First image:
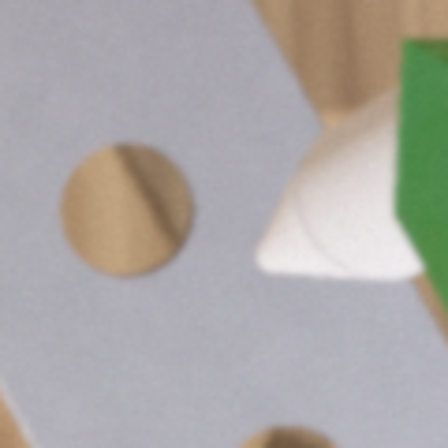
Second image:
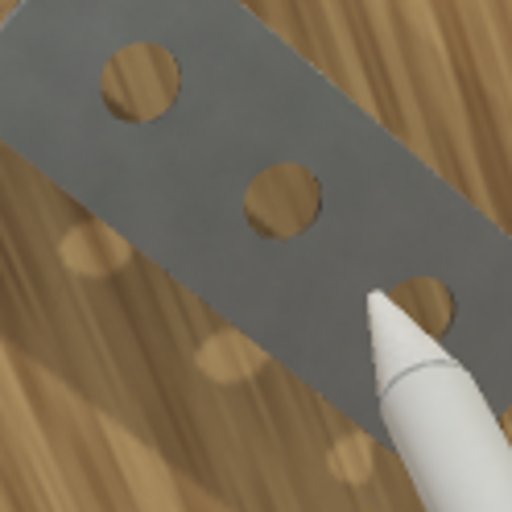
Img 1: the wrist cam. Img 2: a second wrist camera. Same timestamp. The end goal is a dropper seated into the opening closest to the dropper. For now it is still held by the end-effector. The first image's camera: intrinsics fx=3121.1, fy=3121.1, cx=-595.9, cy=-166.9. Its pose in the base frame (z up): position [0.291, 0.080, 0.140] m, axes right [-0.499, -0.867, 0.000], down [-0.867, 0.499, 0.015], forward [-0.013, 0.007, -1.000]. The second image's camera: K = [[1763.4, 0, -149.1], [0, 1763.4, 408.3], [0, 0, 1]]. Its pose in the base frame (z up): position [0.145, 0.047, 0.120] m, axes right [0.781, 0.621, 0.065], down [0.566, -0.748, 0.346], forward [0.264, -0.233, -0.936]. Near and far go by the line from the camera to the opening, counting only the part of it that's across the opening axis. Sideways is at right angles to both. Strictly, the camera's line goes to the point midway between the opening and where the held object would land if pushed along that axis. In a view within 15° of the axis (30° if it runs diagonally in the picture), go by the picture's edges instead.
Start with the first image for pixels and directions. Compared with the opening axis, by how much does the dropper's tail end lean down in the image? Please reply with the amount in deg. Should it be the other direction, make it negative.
-20.3
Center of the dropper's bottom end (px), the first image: x=271, y=255
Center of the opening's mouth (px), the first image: x=127, y=210
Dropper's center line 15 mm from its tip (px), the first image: x=360, y=206
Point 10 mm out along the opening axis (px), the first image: x=159, y=228
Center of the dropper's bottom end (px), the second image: x=375, y=298
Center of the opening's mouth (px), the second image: x=283, y=202
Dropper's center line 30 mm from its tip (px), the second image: x=470, y=482
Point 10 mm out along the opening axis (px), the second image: x=307, y=221
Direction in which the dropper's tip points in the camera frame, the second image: [-0.09, -0.66, 0.75]
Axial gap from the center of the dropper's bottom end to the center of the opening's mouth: 36 mm
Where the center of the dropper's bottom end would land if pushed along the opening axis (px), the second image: x=280, y=218
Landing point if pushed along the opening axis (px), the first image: x=140, y=185
